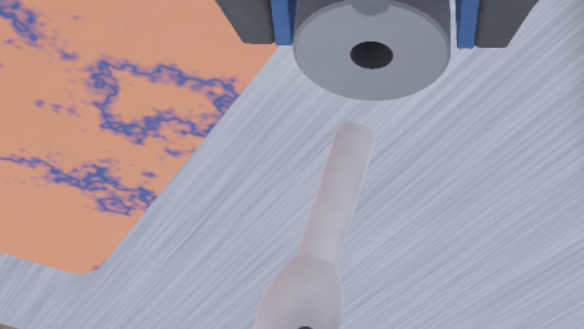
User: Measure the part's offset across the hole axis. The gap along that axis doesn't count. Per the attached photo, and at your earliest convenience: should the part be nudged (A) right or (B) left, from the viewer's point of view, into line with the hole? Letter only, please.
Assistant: A

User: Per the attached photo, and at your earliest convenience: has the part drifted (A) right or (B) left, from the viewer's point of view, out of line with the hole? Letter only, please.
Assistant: B

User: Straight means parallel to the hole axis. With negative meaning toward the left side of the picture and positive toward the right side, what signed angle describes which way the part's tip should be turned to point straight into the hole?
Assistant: -14°

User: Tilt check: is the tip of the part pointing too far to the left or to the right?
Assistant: right

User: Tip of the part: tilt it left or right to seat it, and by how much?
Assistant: Left by 14°

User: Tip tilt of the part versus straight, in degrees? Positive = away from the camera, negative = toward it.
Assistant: -15°

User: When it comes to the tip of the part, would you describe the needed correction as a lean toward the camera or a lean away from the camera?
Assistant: Away

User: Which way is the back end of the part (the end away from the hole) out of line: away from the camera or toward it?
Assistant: Away from the camera

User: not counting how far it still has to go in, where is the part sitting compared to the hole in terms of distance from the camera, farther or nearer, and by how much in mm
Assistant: nearer, 1.8 mm

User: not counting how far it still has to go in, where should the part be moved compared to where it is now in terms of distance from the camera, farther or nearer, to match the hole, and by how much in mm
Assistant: farther, 1.8 mm

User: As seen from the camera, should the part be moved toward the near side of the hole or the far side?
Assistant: far
